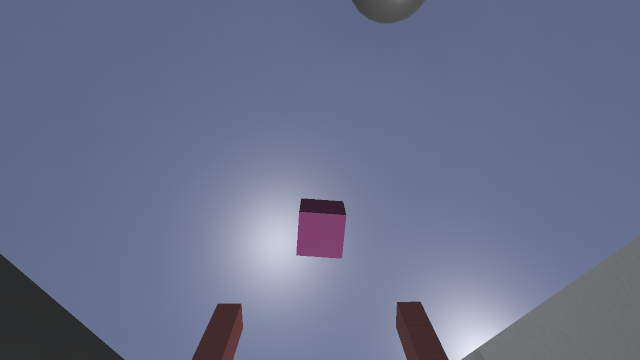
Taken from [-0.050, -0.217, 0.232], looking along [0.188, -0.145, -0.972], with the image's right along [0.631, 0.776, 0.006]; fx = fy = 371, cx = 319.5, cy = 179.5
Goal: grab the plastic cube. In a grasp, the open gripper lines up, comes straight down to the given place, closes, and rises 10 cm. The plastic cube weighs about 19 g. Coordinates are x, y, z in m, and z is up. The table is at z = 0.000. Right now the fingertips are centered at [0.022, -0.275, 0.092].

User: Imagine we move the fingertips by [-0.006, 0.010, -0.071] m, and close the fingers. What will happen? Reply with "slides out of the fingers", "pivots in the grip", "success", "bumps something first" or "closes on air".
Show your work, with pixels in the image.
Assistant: Open fingertips: [272, 228] and [379, 228]
Their height above the table: 0.021 m
Way in: clear.
The fingers overlap it by 0.006 m from their tips.
Width at the pads: 0.027 m
Once gripped, the pads press on it head-on.
Weight: about 19 g
Center of mass: [320, 227], 0.002 m horizontally from the middle of where it's gripped
The pads can hold that.
Answer: success

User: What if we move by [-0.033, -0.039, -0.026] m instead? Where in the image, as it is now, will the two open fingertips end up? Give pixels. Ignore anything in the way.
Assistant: [150, 281] and [282, 279]

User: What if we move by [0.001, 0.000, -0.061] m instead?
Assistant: [265, 253] and [375, 252]
